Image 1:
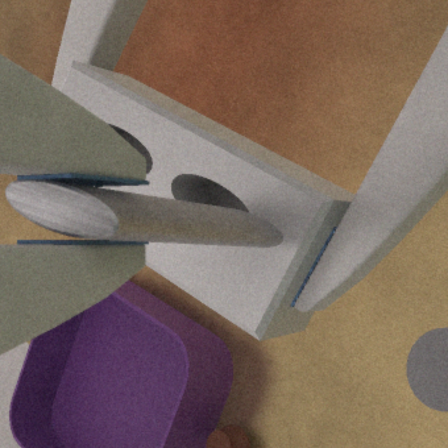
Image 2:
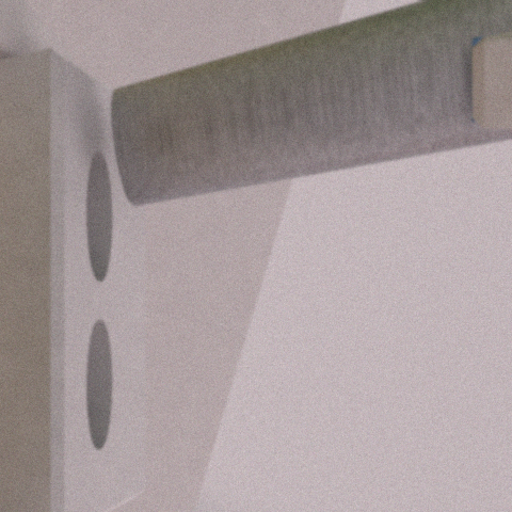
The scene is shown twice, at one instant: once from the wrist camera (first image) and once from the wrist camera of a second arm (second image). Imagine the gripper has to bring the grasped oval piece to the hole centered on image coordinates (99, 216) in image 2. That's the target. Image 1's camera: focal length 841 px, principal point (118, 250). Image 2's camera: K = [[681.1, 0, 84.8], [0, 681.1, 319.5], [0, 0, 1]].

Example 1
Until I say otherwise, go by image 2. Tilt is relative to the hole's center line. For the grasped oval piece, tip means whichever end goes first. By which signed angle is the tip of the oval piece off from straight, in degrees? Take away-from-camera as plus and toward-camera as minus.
+3°
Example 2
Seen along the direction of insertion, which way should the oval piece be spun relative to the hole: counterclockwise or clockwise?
It should be spun clockwise.
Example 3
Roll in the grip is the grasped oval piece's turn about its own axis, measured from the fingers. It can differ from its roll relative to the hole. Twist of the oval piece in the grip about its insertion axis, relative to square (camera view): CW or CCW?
CW
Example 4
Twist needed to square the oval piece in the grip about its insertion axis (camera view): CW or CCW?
CCW
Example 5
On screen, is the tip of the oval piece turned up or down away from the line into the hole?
down
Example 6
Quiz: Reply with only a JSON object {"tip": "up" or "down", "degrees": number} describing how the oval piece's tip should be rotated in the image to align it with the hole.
{"tip": "up", "degrees": 5}
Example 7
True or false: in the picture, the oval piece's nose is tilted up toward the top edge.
False
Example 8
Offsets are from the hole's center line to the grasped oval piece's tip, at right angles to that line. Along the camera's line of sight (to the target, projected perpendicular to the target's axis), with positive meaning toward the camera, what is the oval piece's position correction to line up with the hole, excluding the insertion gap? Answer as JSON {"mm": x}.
{"mm": 2.5}
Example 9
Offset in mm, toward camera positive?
-2.5 mm
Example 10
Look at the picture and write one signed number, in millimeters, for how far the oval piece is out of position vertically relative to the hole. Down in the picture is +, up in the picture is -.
-10.7 mm
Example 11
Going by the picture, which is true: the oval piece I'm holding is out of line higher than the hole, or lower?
higher
